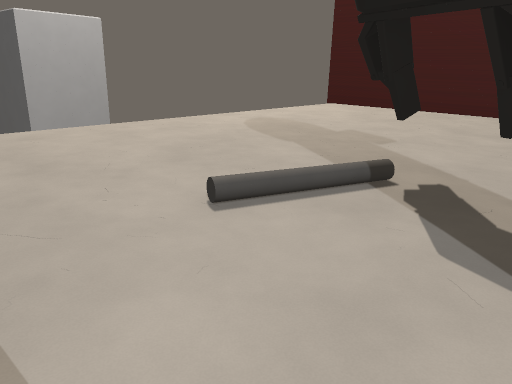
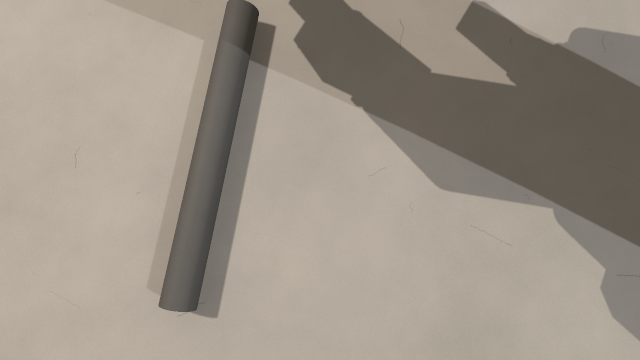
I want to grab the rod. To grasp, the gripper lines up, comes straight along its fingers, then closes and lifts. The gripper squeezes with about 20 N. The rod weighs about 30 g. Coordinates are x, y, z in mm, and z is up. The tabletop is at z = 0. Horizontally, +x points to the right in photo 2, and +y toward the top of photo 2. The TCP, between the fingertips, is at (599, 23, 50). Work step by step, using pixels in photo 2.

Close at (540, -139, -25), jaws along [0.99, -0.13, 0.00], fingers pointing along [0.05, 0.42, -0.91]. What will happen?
Open fingertips: (135, 271) and (280, 290)
Their height above the table: -25 mm
Way in: a finger hits the table at (280, 349).
Answer: A finger hits the table on the way in.
